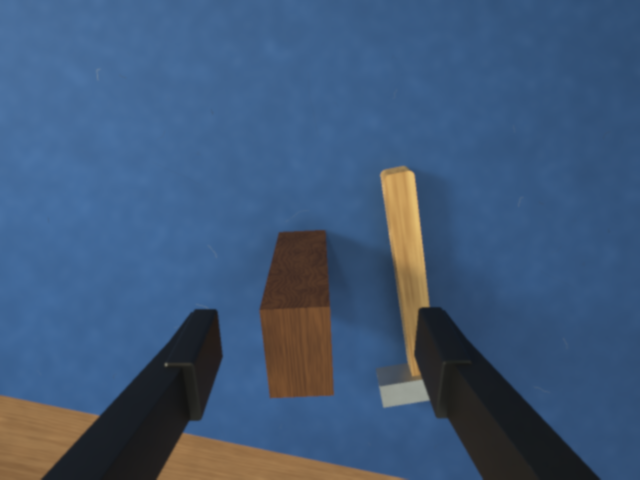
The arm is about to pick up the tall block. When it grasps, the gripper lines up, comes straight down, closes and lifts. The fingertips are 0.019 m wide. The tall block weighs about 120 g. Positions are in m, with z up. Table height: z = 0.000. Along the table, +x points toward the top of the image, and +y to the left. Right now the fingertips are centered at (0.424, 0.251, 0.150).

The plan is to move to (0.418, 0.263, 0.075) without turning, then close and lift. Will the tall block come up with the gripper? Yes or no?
No

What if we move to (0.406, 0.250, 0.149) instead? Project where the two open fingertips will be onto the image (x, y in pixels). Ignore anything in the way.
(227, 371) and (413, 370)
